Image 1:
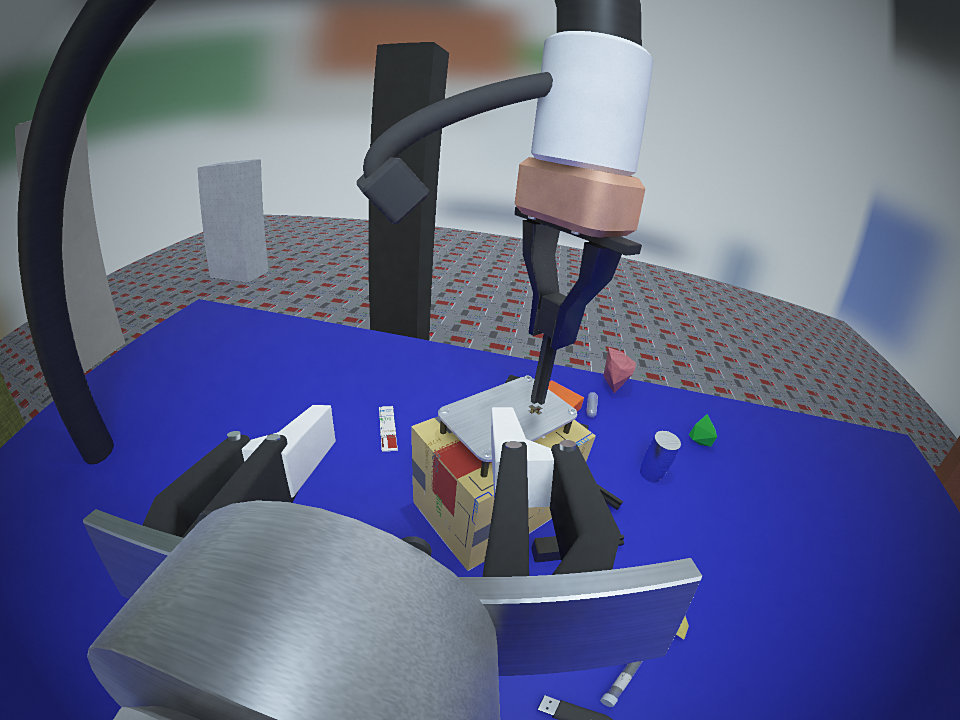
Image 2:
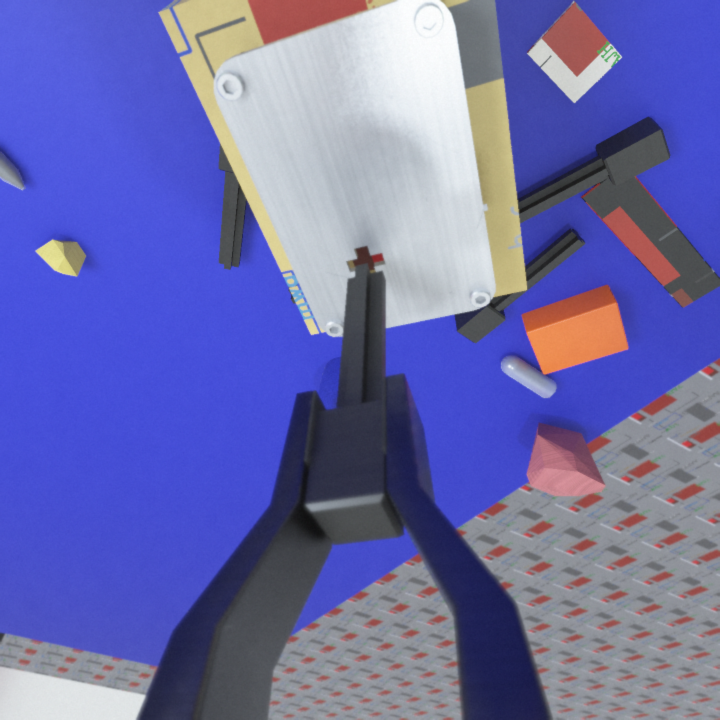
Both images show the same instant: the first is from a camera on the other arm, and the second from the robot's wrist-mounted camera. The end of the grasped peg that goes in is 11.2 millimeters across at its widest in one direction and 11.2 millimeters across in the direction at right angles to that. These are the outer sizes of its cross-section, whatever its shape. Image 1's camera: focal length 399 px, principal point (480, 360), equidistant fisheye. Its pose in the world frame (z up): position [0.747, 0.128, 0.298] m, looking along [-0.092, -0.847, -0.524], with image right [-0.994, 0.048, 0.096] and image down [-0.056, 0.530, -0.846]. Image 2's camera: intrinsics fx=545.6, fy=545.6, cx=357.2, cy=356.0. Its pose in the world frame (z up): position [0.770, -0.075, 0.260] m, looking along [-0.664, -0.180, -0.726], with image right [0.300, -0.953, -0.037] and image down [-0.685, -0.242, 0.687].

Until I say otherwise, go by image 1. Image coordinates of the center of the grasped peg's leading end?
(537, 400)
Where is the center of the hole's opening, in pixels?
(535, 409)
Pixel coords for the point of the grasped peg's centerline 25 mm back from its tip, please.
(543, 372)
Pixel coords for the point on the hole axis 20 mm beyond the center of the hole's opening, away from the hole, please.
(540, 388)
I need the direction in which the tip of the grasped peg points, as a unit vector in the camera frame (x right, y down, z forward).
[-0.10, 0.85, 0.52]
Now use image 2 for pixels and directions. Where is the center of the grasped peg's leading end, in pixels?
(366, 279)
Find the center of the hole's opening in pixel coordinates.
(365, 262)
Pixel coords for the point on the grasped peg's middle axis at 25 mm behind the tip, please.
(364, 332)
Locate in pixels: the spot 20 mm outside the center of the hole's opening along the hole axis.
(364, 301)
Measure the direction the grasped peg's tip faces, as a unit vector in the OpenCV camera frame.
[0.04, -0.69, 0.73]
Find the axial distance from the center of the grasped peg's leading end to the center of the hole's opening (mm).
8.3
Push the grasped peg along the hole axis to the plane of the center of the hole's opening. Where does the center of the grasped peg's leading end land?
(367, 264)
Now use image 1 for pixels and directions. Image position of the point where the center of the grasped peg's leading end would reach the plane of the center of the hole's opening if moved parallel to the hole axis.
(535, 409)
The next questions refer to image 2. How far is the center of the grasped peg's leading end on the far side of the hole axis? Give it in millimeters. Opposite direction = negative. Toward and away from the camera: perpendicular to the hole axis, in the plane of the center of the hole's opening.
0.5
